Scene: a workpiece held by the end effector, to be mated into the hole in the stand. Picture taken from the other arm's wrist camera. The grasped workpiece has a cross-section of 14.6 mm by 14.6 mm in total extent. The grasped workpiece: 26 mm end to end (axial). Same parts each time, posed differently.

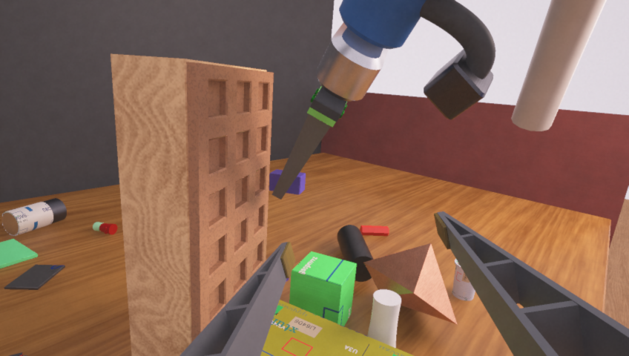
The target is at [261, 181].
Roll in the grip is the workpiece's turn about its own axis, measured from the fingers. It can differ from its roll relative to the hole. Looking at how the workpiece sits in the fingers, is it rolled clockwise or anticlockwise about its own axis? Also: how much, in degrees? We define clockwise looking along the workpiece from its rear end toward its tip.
clockwise, 24°

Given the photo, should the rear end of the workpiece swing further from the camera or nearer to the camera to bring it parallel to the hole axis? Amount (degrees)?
0°

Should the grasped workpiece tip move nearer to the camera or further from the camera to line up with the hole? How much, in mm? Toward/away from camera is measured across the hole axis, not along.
further, 0.4 mm

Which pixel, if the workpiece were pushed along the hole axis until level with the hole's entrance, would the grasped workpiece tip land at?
[261, 178]

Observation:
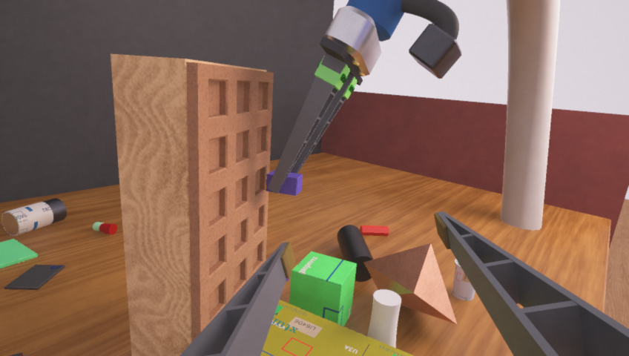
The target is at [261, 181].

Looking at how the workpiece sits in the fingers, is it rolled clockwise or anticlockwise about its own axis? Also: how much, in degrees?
anticlockwise, 11°

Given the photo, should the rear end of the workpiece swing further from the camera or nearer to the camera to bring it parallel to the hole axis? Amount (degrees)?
0°

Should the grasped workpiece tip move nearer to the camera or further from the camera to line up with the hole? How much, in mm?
nearer, 1.5 mm

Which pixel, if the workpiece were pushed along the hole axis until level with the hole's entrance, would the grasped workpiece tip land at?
[262, 179]

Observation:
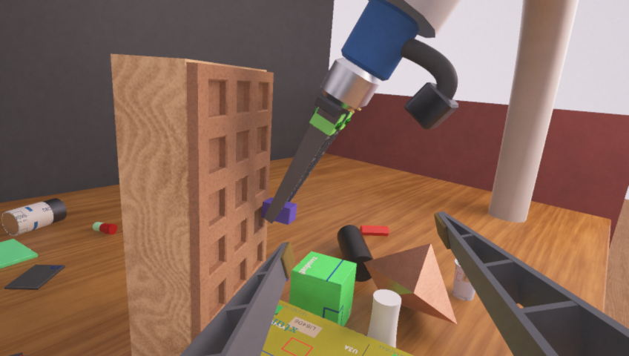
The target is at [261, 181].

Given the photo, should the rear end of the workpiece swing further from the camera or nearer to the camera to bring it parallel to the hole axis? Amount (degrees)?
further, 4°

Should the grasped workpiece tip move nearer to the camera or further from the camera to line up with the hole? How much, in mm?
nearer, 17.6 mm

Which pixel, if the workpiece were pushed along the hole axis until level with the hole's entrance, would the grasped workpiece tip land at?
[264, 206]

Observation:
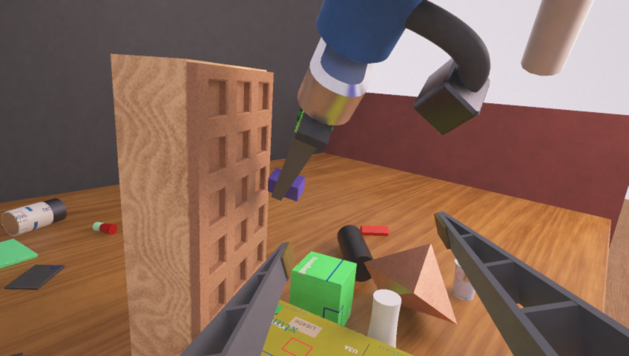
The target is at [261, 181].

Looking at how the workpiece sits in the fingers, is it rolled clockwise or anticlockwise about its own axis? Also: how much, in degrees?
clockwise, 9°

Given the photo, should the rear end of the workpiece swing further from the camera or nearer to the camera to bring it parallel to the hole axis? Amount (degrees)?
nearer, 2°

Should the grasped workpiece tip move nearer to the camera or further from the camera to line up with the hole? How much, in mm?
further, 3.4 mm

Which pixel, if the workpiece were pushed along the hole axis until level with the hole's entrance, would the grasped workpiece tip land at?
[260, 177]
